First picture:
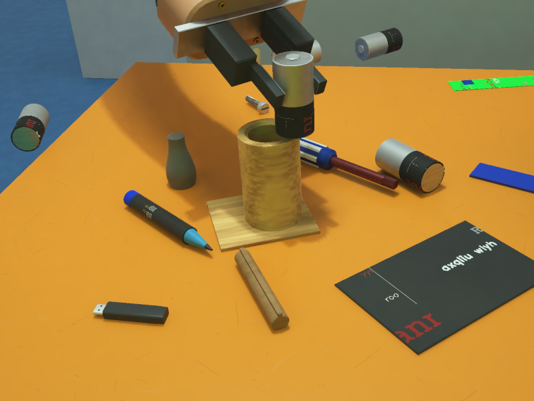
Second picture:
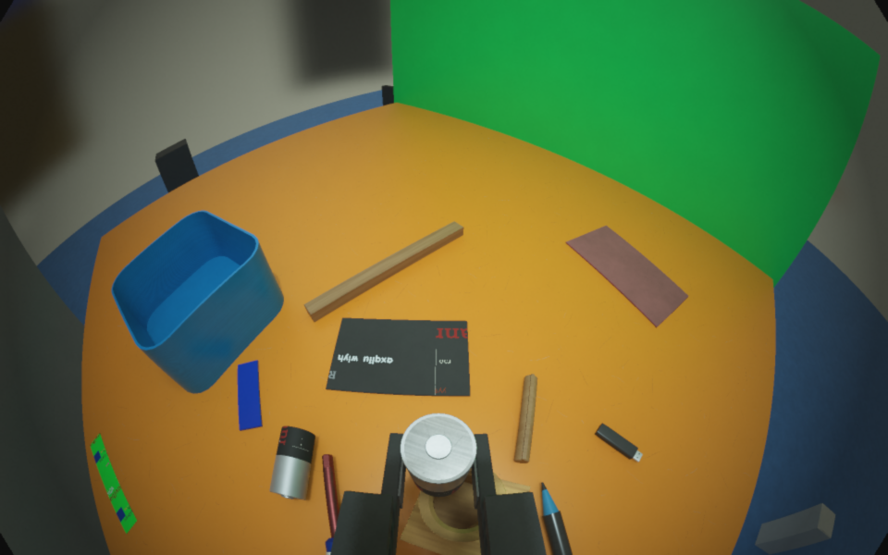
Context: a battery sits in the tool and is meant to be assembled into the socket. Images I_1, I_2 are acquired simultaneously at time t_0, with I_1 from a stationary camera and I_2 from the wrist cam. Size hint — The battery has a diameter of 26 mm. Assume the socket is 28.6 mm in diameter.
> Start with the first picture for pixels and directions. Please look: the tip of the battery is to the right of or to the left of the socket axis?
Right
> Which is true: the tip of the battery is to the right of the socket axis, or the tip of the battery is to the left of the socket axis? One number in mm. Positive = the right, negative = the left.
18
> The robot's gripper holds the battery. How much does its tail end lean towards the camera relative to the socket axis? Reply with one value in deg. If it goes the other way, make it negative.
0
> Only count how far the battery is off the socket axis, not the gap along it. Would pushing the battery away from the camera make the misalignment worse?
No
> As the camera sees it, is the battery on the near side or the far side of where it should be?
the near side
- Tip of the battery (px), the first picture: [294, 130]
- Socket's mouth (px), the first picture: [268, 131]
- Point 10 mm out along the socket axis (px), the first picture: [267, 117]
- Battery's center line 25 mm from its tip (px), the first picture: [293, 95]
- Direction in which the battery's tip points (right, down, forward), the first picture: [0.06, 0.84, 0.54]
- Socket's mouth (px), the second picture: [463, 501]
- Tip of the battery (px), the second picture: [438, 471]
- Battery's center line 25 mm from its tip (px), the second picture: [438, 461]
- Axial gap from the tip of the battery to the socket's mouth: 3 mm
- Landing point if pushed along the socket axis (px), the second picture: [438, 472]
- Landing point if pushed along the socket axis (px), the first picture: [295, 134]
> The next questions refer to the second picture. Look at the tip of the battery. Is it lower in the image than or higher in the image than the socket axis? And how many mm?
15 mm higher
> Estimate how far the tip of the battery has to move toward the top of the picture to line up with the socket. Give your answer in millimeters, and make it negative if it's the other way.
-15
